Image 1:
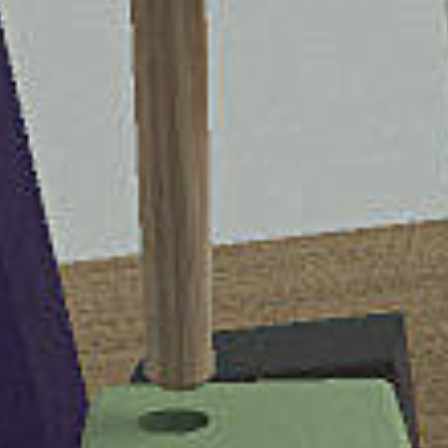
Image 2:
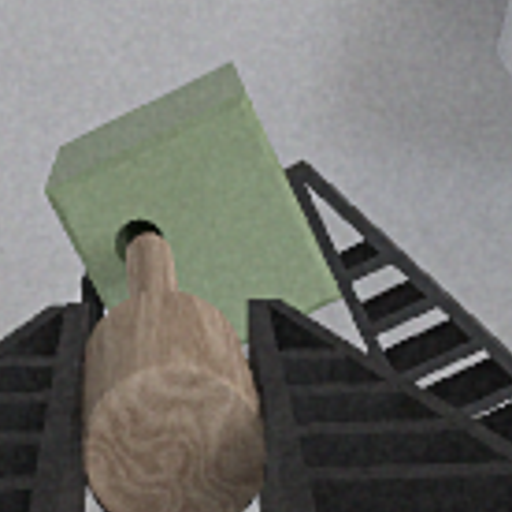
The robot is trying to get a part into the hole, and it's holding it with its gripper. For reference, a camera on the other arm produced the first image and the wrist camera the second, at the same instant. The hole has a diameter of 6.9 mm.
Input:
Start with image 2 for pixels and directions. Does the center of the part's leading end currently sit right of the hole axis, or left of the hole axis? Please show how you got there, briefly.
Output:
Leading end at [148, 254], hole at [139, 244]
Gap along the axis ≈ 3.9 mm
Pushed straight in, it lands at [148, 247]
Its miss has a component of 8.9 px right
Scale that way ≈ 7.24 px/mm
Offset = 8.9 / 7.24 = 1.2 mm
=> right

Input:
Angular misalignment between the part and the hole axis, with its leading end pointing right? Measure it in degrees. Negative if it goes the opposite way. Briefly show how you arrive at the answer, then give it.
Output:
Leading end at [148, 254]
50 mm back along its center line: [165, 373]
If it were straight, that would be at [146, 372]
The difference has a component of 18.1 px right
At about 9.72 px/mm, that's 18.1 / 9.72 = 1.9 mm
Its back end leans asin(1.9 / 50) = 2° that way, so its leading end points left
=> -2
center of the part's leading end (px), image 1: [179, 384]
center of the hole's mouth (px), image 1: [172, 421]
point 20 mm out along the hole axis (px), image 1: [158, 206]
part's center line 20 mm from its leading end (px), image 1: [173, 164]
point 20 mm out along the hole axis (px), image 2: [138, 282]
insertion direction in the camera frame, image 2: [-0.06, -0.35, 0.93]
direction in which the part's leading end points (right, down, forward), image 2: [-0.10, -0.35, 0.93]
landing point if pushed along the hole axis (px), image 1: [182, 424]

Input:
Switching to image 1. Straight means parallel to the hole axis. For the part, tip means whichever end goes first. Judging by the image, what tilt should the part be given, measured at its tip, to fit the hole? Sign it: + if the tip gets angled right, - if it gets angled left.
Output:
2°
